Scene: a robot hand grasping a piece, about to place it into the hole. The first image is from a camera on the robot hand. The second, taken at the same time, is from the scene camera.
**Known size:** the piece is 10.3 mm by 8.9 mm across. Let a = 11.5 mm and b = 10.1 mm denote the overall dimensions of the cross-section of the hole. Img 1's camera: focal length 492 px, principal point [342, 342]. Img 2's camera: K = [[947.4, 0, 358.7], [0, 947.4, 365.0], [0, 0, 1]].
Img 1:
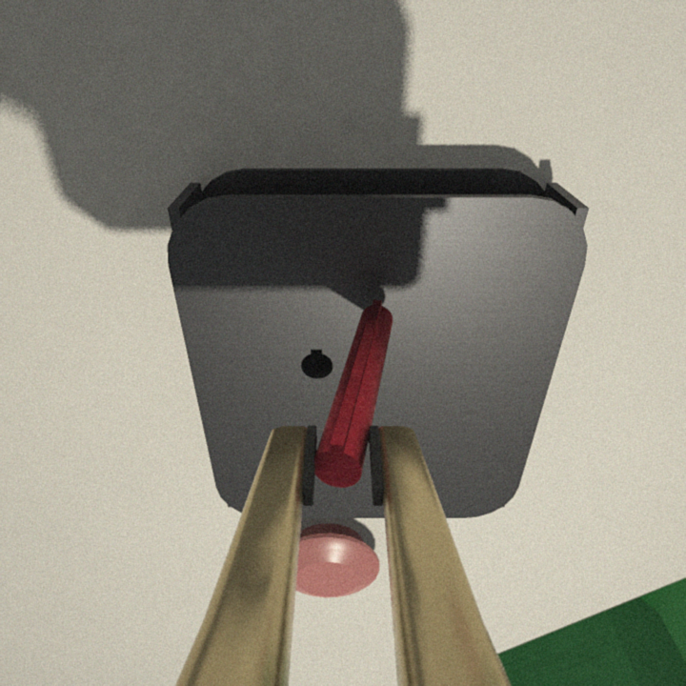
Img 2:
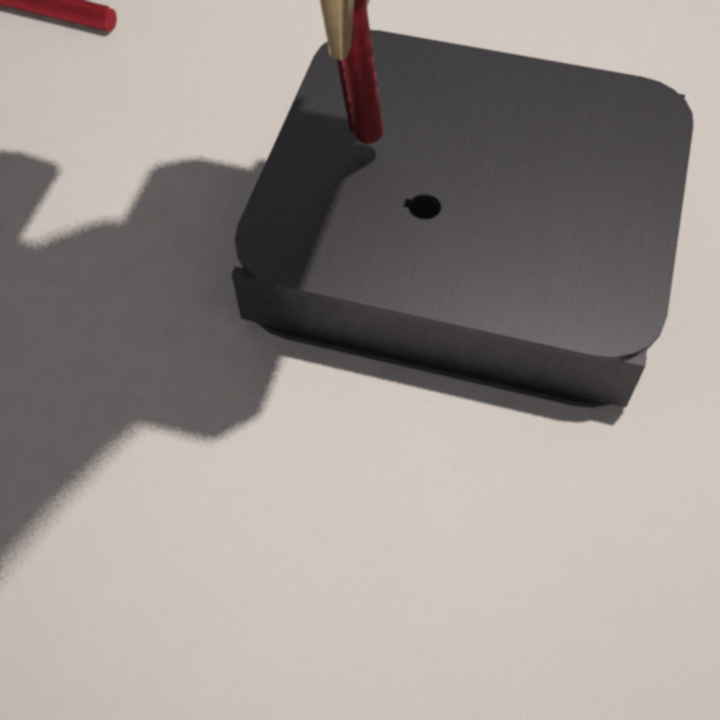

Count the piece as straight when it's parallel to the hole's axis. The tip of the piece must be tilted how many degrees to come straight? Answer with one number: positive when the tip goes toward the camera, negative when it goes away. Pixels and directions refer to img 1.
+2°

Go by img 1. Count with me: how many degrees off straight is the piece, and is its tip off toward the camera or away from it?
2 degrees, away from the camera.

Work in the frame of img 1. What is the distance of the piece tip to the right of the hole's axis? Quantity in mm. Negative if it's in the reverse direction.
17

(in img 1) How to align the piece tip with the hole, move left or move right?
left

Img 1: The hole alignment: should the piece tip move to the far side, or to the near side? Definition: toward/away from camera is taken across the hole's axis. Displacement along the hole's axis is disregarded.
far side

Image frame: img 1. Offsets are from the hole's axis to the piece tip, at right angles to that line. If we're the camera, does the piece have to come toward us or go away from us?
away from us

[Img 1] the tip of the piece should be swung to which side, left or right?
left

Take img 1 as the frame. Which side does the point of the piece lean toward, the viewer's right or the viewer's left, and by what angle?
The viewer's right, 11°
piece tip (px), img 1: [376, 319]
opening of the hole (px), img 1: [317, 366]
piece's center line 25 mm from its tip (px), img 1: [363, 371]
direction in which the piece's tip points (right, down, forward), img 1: [0.18, -0.51, 0.84]
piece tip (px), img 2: [369, 131]
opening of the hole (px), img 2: [424, 206]
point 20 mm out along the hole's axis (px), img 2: [428, 160]
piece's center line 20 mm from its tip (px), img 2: [362, 90]
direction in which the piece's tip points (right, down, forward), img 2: [0.10, 0.37, 0.92]
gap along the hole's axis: 9 mm
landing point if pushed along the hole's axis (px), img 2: [369, 152]
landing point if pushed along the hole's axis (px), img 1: [375, 303]

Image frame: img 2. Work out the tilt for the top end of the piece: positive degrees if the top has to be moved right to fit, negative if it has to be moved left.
+5°
